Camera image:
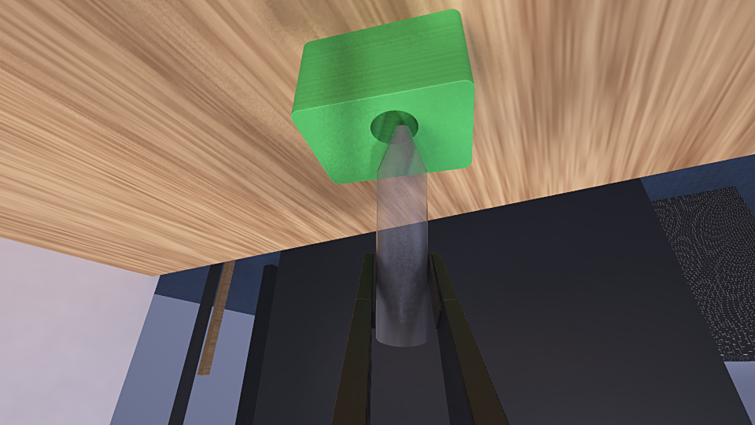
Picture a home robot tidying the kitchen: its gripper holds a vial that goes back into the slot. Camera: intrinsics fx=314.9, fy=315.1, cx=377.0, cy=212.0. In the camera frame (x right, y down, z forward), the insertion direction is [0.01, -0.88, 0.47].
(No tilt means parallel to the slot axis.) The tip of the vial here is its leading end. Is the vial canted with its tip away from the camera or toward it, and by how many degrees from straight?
Tip toward the camera, 25°
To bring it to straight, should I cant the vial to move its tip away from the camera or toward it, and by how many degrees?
Tip away from the camera, 25°
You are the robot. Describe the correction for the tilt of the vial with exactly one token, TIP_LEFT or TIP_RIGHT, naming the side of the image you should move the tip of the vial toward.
TIP_LEFT
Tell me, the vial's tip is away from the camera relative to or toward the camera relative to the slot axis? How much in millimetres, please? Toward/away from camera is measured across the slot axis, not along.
toward, 10 mm
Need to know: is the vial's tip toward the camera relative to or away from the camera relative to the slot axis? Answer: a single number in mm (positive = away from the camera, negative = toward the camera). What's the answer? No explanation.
-10
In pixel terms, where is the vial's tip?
(402, 127)
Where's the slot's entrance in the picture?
(394, 128)
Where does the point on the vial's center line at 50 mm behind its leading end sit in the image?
(401, 242)
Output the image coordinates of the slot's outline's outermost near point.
(393, 110)
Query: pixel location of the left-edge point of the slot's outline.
(370, 129)
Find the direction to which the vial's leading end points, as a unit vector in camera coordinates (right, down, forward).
[0.01, -1.00, 0.05]
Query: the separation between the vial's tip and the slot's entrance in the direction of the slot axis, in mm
9 mm
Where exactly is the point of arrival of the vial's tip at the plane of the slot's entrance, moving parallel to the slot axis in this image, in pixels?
(401, 112)
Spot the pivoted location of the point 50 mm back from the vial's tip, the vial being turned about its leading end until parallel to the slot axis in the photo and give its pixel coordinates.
(405, 231)
